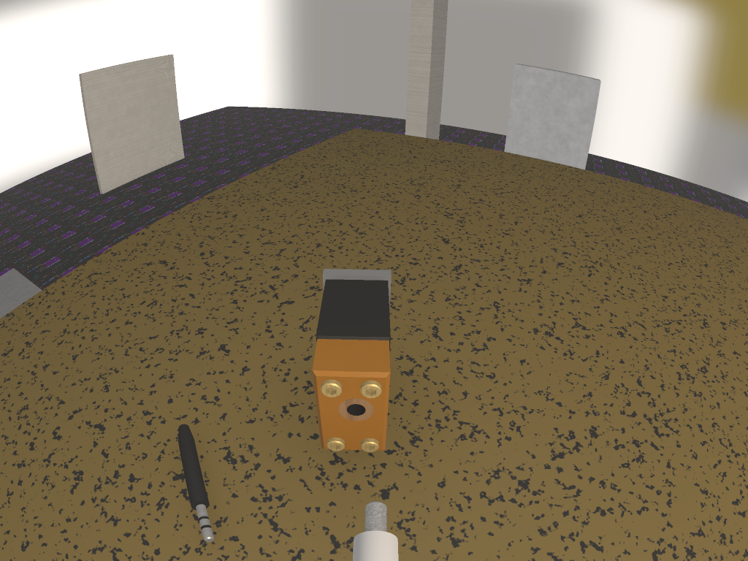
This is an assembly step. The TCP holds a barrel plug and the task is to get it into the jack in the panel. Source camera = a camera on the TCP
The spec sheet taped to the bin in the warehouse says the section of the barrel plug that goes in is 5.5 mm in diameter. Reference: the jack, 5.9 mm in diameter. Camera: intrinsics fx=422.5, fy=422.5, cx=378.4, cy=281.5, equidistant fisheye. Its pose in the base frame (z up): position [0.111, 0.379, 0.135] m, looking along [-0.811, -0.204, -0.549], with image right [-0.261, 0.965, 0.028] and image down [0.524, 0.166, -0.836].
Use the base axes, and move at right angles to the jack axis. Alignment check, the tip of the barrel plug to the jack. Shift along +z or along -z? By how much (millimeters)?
-z, 0.6 mm
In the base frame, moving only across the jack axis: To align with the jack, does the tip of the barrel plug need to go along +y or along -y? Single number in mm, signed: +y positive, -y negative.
-5.9
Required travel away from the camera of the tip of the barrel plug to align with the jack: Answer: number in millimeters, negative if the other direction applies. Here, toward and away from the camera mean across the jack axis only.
0.6
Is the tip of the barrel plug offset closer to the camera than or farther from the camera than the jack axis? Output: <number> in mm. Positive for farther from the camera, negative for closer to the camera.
-0.6
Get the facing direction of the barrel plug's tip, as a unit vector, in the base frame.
[-0.96, -0.26, -0.10]
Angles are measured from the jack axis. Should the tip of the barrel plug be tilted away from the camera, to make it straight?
No
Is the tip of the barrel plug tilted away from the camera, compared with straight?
Yes
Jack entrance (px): [356, 409]
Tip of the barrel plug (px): [376, 504]
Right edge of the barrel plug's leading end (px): [383, 505]
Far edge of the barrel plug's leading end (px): [375, 508]
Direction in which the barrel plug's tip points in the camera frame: [0.00, -0.46, 0.89]
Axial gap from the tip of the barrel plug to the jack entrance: 33.7 mm
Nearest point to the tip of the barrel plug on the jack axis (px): [352, 505]
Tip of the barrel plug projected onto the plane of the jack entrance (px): [375, 409]
